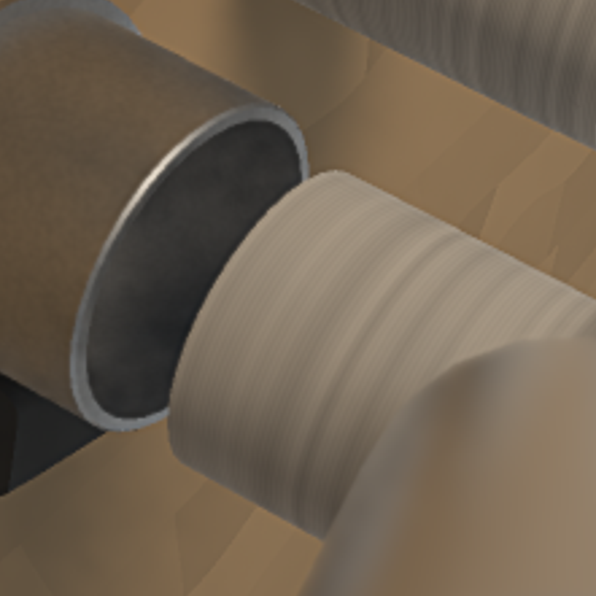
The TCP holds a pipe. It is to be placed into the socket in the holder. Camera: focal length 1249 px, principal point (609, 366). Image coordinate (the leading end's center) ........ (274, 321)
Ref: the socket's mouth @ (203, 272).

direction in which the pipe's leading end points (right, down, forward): [-0.88, -0.46, 0.12]
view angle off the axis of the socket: 64.2°
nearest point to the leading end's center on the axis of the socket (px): (277, 312)
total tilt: 1.2°
